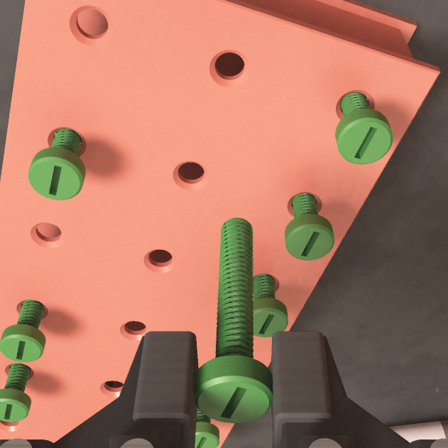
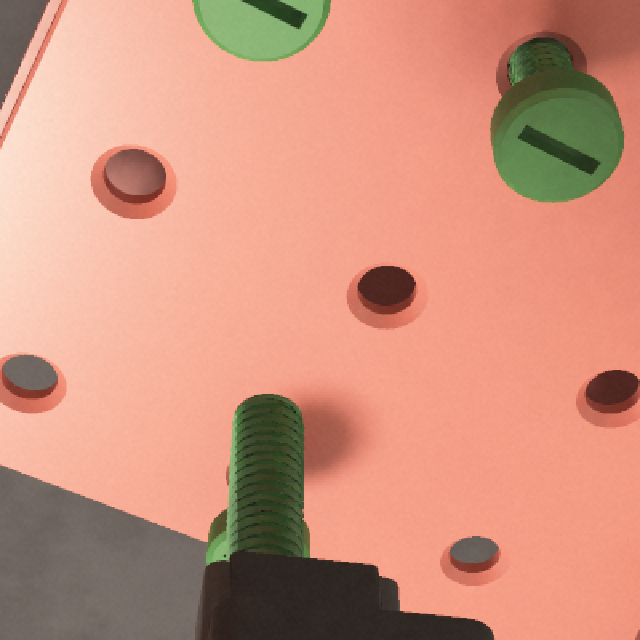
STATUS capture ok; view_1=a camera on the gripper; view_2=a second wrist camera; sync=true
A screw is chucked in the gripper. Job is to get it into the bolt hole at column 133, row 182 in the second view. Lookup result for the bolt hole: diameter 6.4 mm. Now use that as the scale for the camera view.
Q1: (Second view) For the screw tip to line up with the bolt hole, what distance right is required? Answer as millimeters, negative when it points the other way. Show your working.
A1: Tip at (268,418), bolt hole at (133,182)
Gap along the axis ≈ 34.9 mm
Pushed straight in, it lands at (278,195)
Its miss has a component of 145.0 px right
Scale that way ≈ 10.05 px/mm
Offset = 145.0 / 10.05 = 14.4 mm
Answer: -14.4
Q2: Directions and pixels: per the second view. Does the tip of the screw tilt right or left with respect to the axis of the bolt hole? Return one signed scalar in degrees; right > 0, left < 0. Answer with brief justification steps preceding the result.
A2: Tip at (268,418)
10 mm back along its center line: (265,504)
If it were straight, that would be at (264,501)
The difference has a component of 1.7 px right
At about 12.88 px/mm, that's 1.7 / 12.88 = 0.1 mm
Its back end leans asin(0.1 / 10) = 1° that way, so its tip points left
Answer: -1
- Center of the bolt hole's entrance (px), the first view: (229,68)
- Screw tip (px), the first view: (236,228)
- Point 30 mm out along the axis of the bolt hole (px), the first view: (231,148)
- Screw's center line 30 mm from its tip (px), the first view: (234,359)
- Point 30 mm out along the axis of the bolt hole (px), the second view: (99,368)
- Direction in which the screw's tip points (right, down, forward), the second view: [0.00, -0.67, 0.75]
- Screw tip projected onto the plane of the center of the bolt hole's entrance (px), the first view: (234,127)
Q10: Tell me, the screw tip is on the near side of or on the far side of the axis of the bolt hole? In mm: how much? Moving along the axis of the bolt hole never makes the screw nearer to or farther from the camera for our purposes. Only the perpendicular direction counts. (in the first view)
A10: Far side, 14.4 mm
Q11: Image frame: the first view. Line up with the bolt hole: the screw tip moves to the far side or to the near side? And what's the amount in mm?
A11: Near side, 14.4 mm
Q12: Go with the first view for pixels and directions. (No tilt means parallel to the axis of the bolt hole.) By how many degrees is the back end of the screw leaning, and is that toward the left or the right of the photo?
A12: 2°, toward the left.
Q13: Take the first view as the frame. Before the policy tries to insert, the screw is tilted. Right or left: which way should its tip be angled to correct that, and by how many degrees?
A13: Left, 2 degrees
